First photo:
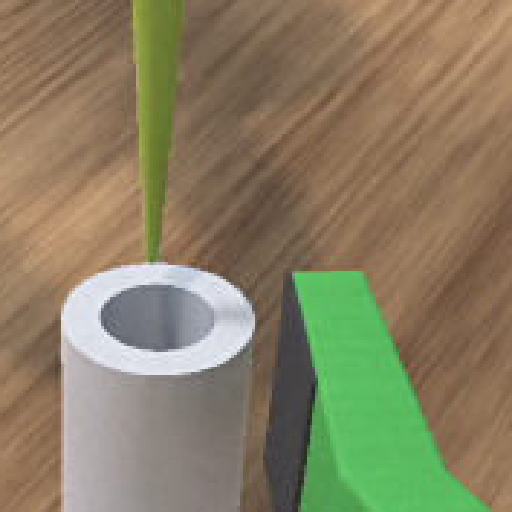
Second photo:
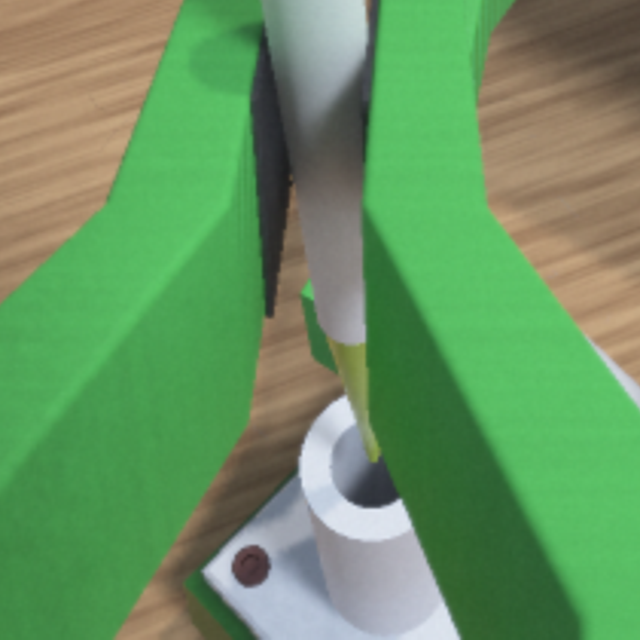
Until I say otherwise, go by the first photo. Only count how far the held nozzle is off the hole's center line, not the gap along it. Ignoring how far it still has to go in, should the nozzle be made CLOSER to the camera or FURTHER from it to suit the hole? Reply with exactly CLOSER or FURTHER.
CLOSER
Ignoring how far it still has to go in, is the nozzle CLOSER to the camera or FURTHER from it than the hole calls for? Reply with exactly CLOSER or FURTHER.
FURTHER
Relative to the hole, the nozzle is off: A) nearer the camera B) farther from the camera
B
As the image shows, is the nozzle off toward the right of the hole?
No
